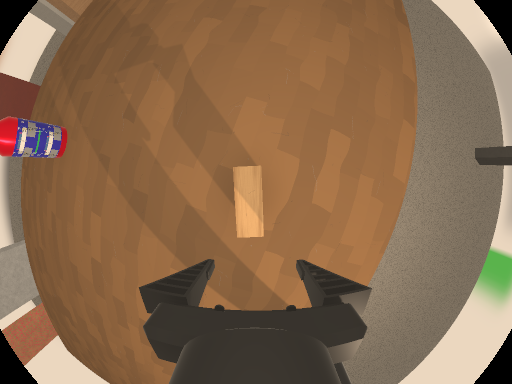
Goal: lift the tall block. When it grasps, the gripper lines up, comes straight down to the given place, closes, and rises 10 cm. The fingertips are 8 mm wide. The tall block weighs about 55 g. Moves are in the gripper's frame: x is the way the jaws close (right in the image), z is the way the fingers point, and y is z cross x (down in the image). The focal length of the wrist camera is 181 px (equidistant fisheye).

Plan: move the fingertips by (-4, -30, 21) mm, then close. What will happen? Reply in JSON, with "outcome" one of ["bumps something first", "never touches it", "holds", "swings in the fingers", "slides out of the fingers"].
{"outcome": "holds"}

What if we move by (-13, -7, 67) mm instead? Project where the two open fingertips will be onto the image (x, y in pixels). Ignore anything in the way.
(215, 230) and (273, 231)

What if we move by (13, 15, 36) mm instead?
(235, 261) and (299, 260)

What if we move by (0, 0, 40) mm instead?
(222, 245) and (288, 246)

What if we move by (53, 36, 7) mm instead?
(276, 294) and (342, 287)
